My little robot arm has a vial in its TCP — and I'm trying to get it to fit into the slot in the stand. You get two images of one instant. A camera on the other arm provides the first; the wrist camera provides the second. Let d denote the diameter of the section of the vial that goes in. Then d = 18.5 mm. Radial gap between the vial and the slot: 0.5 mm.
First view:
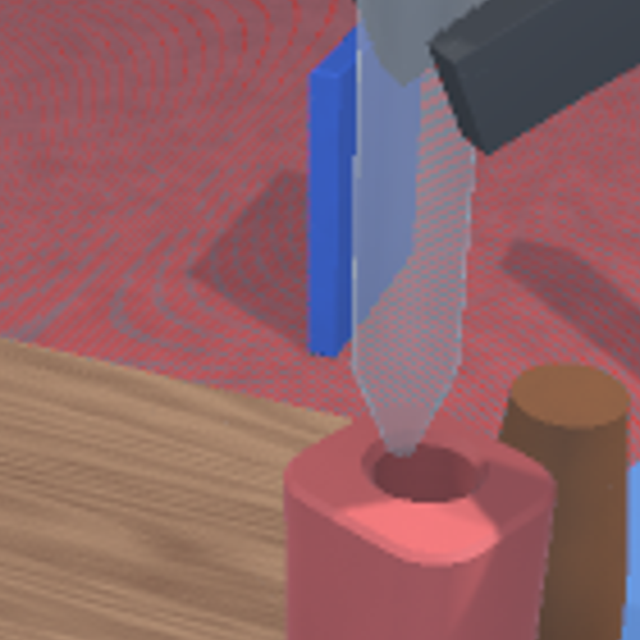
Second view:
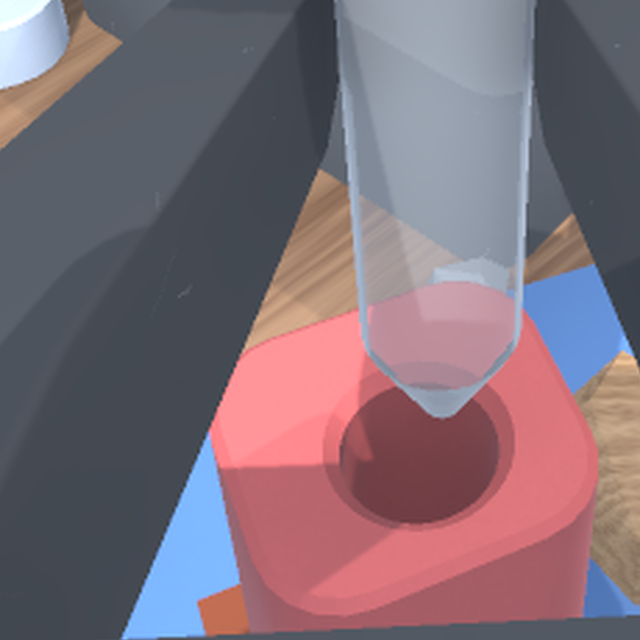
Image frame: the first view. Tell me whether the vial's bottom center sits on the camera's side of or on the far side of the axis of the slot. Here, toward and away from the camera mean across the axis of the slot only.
far side

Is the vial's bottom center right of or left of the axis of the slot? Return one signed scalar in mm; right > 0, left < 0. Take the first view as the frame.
-5
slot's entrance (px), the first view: (425, 465)
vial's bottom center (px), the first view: (400, 448)
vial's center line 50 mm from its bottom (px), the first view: (414, 170)
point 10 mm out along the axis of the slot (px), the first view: (428, 416)
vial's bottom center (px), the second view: (442, 401)
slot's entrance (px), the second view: (419, 442)
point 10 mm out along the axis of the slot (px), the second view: (417, 396)
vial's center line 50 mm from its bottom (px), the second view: (437, 125)
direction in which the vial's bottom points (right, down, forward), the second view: [-0.05, 0.72, 0.69]
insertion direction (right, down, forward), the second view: [-0.05, 0.72, 0.69]
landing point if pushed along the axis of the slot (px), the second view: (442, 413)
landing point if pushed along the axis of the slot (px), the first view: (399, 462)

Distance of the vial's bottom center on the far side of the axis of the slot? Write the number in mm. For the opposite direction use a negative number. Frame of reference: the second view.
4

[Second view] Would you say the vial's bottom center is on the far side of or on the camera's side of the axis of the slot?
far side
